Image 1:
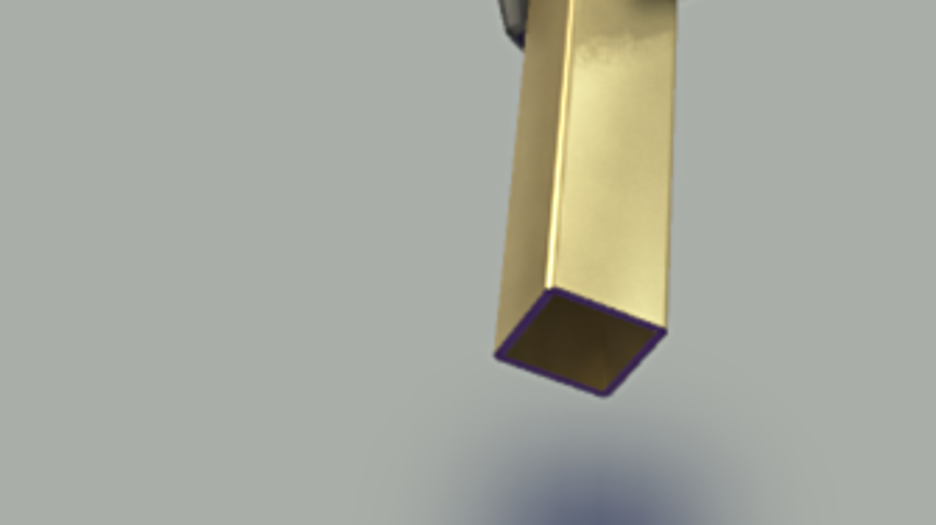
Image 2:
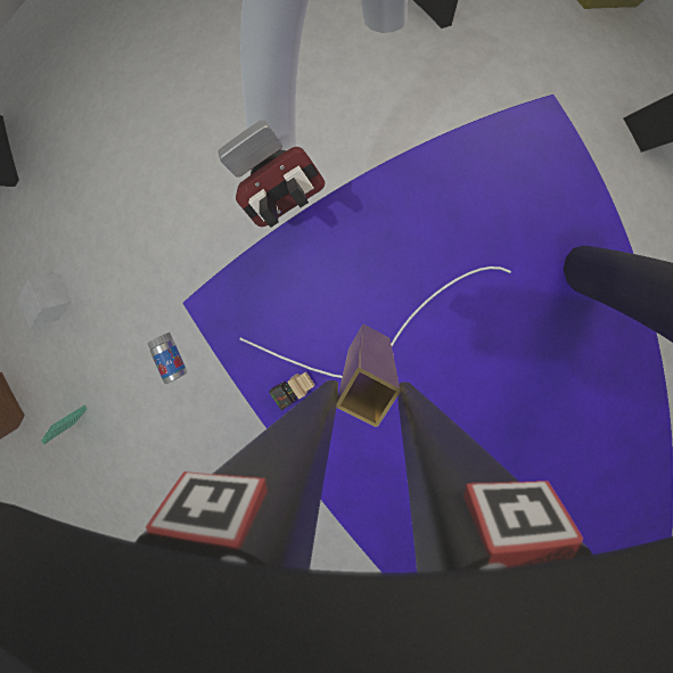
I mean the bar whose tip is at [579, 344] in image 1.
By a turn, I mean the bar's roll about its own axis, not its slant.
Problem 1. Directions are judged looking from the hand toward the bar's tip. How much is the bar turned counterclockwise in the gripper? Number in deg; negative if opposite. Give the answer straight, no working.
-28
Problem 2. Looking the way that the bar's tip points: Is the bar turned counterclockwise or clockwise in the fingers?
Clockwise
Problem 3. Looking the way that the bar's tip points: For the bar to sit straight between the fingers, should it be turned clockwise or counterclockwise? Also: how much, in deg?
28° counterclockwise
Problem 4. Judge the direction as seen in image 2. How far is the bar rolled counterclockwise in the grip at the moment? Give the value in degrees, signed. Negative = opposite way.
-28
